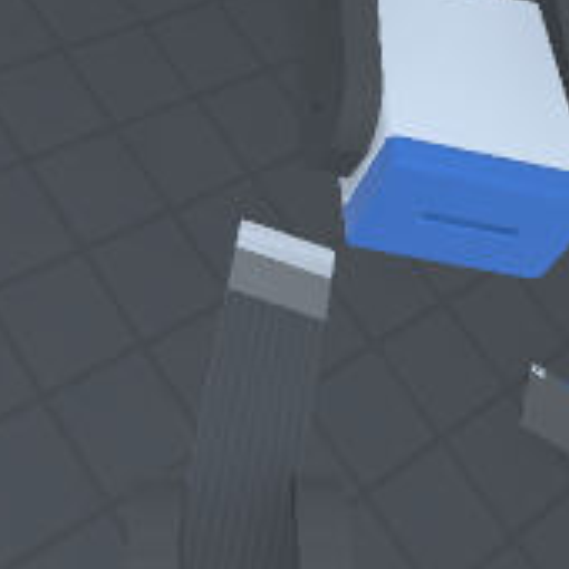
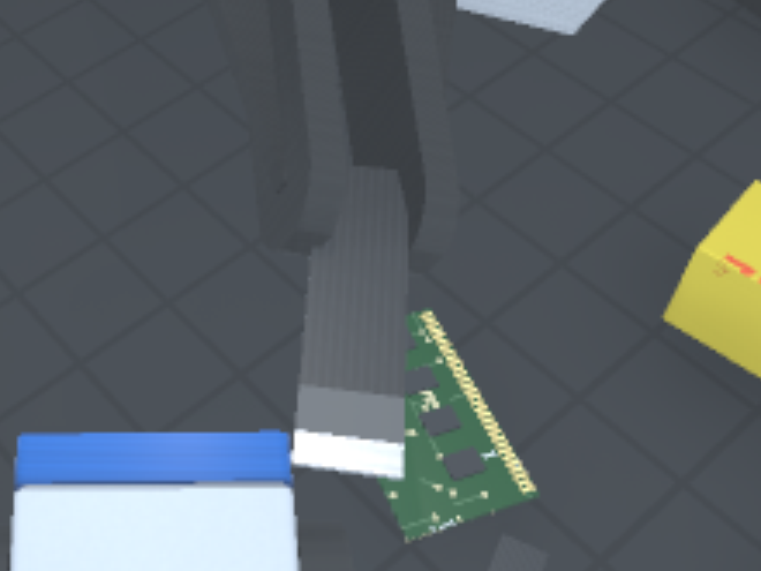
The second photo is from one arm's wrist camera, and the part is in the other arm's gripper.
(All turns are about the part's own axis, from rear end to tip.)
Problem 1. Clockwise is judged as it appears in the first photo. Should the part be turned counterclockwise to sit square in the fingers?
Yes
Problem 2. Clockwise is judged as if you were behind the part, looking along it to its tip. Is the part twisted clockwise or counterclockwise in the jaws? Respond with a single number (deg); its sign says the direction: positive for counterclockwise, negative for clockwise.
-19
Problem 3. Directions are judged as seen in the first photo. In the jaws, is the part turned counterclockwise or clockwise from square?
Clockwise
